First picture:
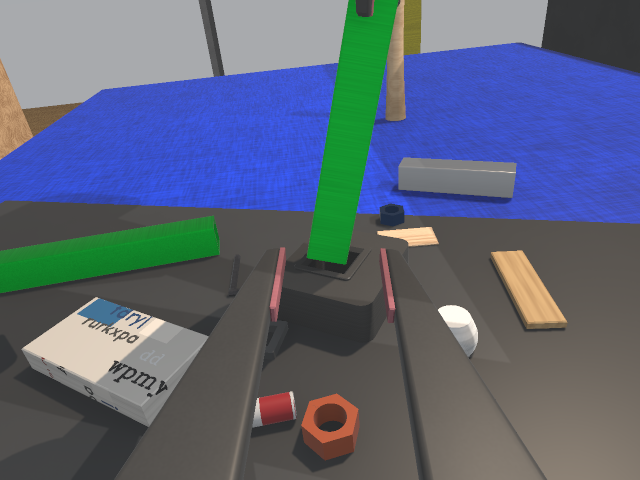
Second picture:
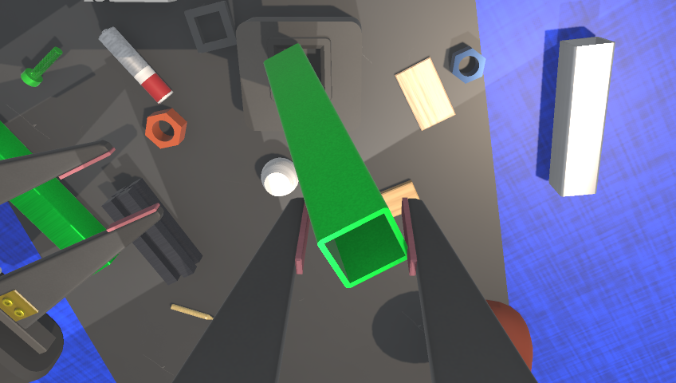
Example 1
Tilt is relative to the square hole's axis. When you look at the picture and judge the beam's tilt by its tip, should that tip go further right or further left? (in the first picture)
The tip should go further right.
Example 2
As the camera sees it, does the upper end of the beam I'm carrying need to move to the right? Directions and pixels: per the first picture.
No
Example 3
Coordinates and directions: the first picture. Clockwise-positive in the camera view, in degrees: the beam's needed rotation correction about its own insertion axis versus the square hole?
24.4°
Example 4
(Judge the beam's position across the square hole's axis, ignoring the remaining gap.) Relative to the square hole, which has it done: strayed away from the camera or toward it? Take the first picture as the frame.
toward
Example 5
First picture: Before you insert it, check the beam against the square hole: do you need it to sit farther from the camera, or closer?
Farther
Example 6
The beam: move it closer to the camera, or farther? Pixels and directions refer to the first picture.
Farther
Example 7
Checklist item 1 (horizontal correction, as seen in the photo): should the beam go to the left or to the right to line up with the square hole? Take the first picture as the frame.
Right
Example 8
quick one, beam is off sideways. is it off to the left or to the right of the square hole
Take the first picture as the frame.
to the left
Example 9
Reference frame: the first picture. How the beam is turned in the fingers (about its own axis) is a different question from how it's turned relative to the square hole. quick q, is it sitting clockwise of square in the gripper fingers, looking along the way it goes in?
no
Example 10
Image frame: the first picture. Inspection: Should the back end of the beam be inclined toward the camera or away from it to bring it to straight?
The back end should be inclined 9.4° toward the camera.
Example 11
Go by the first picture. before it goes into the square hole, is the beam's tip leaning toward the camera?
yes
